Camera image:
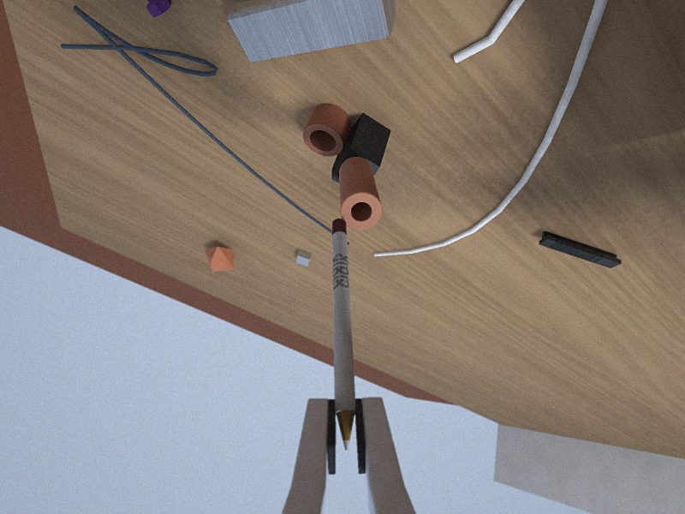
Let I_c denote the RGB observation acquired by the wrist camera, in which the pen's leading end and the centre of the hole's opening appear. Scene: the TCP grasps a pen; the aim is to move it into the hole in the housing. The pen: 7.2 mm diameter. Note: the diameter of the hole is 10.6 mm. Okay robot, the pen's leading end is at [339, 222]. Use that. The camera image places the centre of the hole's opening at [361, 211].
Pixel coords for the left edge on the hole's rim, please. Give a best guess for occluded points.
[350, 212]
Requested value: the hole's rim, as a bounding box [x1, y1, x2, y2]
[350, 202, 371, 221]
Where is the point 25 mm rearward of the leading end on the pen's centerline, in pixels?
[340, 258]
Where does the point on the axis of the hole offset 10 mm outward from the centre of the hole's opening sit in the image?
[362, 221]
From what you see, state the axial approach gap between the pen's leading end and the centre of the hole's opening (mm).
0.8
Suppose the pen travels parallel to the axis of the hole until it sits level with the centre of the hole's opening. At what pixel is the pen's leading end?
[339, 221]
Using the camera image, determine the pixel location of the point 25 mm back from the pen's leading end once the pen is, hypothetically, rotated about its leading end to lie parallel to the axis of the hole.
[339, 248]
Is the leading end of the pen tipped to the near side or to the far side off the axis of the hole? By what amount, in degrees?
14 degrees to the near side
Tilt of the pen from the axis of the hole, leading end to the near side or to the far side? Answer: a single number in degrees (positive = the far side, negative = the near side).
-14
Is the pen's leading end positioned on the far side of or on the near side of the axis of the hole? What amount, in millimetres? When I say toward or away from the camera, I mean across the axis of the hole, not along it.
4.4 mm to the far side
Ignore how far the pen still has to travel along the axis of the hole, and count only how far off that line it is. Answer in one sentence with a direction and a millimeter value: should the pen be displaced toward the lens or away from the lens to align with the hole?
It should be displaced 4.4 mm toward the lens.
